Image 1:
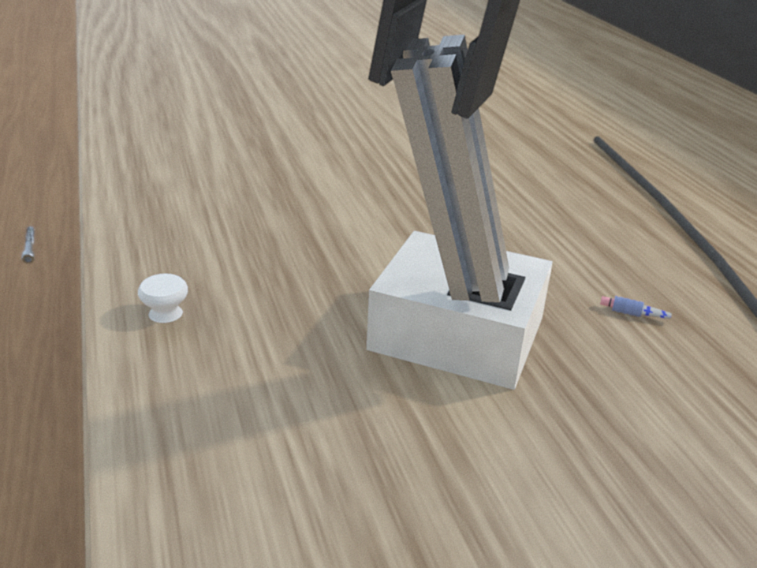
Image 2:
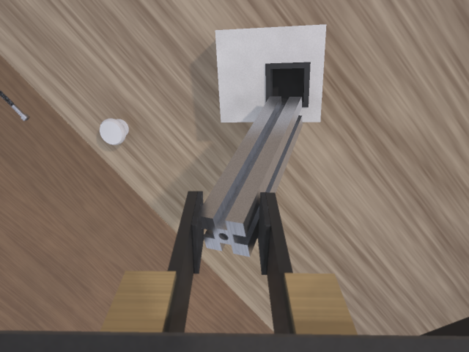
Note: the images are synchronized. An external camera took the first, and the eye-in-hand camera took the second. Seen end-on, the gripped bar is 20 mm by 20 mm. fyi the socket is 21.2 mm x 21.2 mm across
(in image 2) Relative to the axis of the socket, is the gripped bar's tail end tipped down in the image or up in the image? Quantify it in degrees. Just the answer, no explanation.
down, 16.5 degrees

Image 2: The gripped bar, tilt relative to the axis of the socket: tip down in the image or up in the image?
up

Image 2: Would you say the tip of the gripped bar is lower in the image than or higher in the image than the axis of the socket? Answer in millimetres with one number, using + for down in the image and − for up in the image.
14.4

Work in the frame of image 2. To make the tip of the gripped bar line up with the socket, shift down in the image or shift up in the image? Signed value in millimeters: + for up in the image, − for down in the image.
14.4

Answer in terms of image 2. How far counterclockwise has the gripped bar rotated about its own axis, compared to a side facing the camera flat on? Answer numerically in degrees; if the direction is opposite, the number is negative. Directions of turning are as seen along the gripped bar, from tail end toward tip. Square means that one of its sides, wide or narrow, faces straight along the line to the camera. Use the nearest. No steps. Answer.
27.2

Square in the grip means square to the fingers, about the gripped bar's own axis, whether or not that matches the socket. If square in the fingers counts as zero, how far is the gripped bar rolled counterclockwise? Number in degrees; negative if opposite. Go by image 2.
10.8

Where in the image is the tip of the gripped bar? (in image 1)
(480, 283)

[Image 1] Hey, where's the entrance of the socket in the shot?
(487, 284)

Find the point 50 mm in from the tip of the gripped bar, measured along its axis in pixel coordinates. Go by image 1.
(459, 187)

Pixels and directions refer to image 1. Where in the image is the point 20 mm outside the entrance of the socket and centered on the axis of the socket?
(492, 243)

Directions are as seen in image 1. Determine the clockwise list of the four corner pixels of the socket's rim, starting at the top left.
(470, 267), (516, 278), (505, 302), (456, 290)

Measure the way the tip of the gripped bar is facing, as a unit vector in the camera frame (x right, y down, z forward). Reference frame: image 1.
[0.25, 0.71, 0.66]

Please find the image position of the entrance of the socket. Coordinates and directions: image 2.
(287, 85)

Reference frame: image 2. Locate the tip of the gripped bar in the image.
(286, 111)

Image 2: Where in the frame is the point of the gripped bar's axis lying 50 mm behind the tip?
(263, 156)

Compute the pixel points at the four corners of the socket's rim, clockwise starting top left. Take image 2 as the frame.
(270, 69), (304, 67), (303, 102), (270, 102)

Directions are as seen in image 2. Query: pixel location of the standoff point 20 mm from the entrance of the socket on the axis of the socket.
(286, 90)

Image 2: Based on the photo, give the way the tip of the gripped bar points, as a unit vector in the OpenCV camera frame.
[0.35, -0.62, 0.70]

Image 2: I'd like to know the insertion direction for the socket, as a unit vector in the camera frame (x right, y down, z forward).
[0.18, -0.40, 0.90]

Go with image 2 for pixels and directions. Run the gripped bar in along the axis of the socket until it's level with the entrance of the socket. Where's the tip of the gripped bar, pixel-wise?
(286, 108)

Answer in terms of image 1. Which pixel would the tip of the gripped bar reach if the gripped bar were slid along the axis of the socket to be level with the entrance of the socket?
(478, 300)

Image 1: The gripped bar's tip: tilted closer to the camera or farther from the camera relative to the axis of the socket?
farther

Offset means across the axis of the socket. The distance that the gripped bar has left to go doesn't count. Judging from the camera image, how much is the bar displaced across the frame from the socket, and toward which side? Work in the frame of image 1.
2.7 mm toward the left

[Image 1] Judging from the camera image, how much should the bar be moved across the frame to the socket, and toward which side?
2.7 mm toward the right
